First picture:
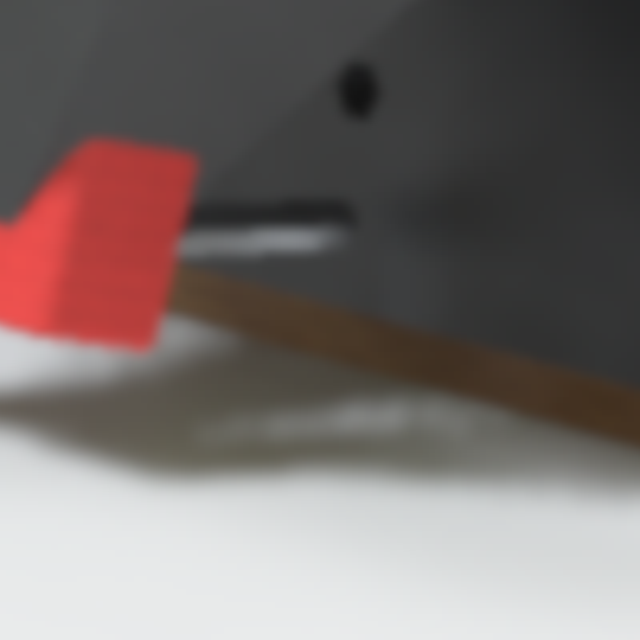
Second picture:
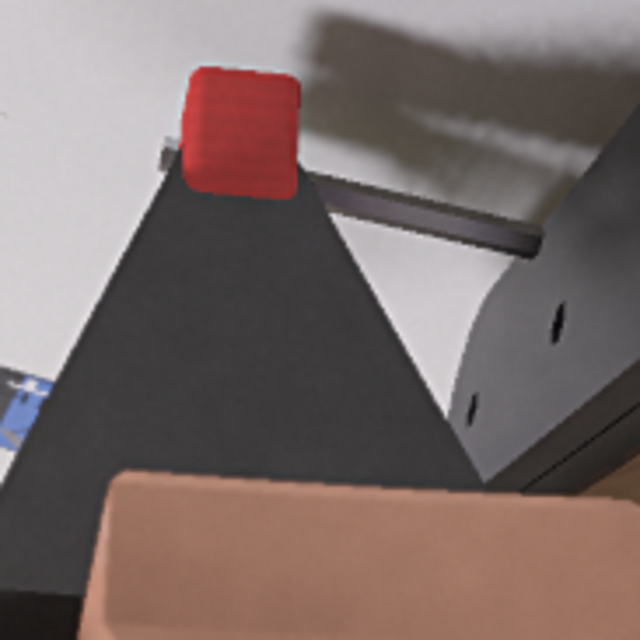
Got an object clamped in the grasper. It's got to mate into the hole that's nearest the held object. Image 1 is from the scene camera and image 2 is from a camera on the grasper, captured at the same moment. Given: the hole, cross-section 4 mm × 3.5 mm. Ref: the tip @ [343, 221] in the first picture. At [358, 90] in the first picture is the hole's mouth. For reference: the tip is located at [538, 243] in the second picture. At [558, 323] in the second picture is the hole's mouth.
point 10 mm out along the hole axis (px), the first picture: [229, 93]
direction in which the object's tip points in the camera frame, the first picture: [0.56, -0.02, 0.83]
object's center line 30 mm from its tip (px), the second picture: [193, 161]
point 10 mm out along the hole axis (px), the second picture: [441, 296]
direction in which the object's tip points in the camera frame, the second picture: [0.97, 0.24, 0.08]
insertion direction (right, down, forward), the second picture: [0.97, 0.24, 0.08]
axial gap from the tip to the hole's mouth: 2.1 mm
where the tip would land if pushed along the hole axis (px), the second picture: [562, 249]
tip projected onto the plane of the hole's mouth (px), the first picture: [369, 220]

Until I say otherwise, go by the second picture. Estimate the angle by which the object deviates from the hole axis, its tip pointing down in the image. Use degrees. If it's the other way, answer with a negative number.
0

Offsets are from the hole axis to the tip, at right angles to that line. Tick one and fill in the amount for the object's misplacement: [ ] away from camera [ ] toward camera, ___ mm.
Away from camera, 4.8 mm

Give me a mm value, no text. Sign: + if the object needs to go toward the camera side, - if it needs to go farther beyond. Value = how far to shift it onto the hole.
4.8

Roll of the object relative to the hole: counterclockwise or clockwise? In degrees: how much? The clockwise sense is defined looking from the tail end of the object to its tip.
Can't tell exactly from this view: somewhere between 29° clockwise and 8° counterclockwise. A closer look or another angle would help.
